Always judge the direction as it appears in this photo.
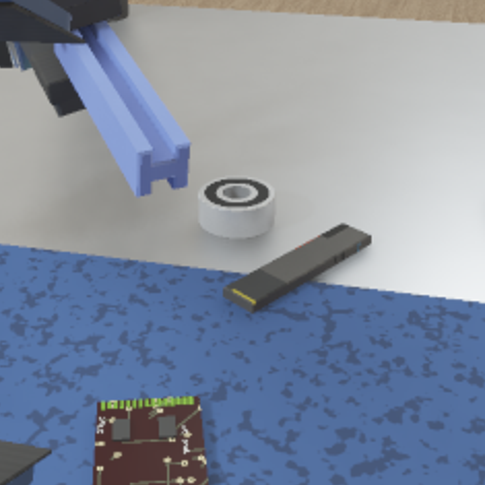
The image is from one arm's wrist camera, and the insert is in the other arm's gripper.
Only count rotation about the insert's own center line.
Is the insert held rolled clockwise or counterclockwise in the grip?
clockwise
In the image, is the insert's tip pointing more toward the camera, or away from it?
toward
